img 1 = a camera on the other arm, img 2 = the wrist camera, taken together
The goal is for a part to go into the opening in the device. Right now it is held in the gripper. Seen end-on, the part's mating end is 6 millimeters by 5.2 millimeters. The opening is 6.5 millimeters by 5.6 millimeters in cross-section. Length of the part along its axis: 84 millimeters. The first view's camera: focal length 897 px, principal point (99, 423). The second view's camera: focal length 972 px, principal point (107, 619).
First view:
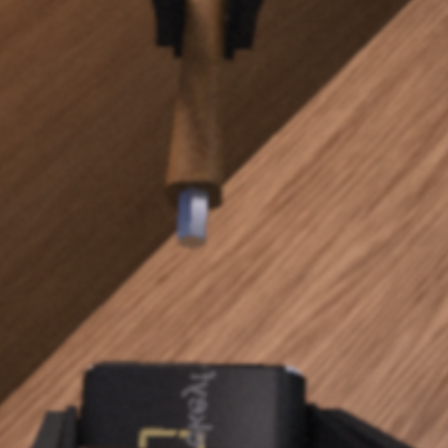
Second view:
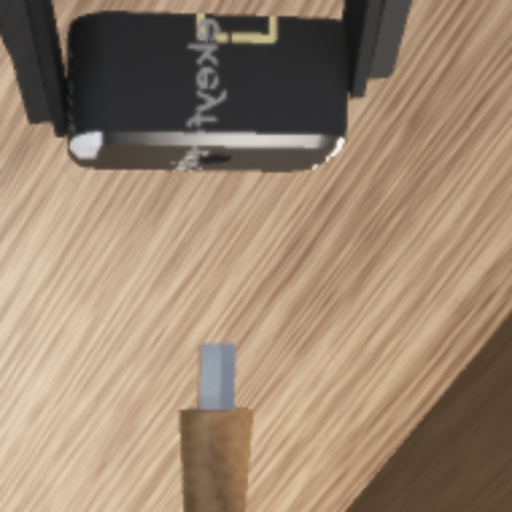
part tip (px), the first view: (191, 242)
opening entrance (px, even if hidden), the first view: (189, 377)
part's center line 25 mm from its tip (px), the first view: (198, 126)
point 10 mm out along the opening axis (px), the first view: (192, 326)
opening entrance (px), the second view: (210, 159)
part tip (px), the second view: (216, 344)
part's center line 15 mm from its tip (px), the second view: (215, 443)
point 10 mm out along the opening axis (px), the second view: (209, 231)
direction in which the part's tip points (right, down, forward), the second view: [-0.01, -0.97, -0.24]
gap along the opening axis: 26.4 mm
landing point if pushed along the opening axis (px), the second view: (219, 156)
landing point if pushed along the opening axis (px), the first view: (183, 374)
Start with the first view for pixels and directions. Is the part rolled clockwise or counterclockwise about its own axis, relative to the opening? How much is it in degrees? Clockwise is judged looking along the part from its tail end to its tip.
Can't tell exactly from this view: somewhere between 31° clockwise and 6° counterclockwise. I'd look again from closer, or from another side.
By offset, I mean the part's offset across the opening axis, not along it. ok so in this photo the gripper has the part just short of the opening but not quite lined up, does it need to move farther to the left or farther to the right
farther to the right
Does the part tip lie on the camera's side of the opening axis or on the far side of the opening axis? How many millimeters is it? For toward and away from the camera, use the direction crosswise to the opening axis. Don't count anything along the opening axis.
1.6 mm to the camera's side
